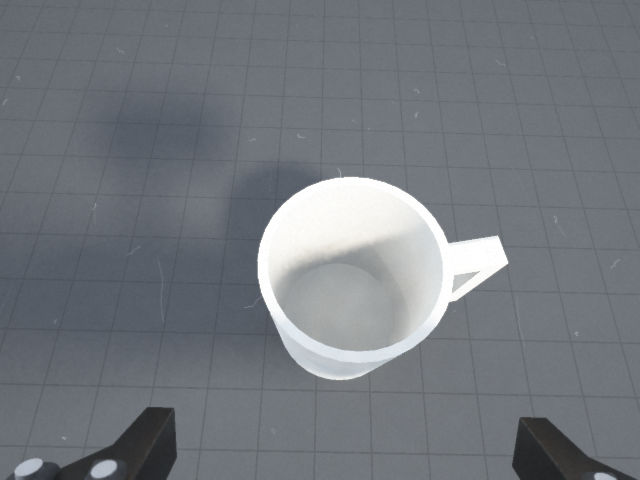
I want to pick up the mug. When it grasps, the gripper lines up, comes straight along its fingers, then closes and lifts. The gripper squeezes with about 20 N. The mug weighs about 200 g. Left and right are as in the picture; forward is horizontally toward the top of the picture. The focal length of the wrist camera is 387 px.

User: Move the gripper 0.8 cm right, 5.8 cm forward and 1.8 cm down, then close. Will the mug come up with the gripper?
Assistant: Yes

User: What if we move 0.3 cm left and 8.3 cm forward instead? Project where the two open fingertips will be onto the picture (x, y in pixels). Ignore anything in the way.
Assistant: [202, 171] and [462, 180]

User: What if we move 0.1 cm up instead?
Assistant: [174, 434] and [517, 443]

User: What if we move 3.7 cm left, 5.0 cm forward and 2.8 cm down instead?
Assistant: [121, 283] and [359, 290]

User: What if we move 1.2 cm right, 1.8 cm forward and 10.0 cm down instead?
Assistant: [265, 383] and [439, 388]

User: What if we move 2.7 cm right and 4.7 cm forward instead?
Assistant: [284, 269] and [571, 278]
